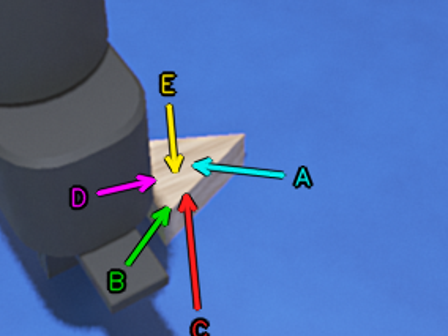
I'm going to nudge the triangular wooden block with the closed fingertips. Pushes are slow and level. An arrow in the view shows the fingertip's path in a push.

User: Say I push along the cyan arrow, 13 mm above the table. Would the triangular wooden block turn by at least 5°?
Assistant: Yes.
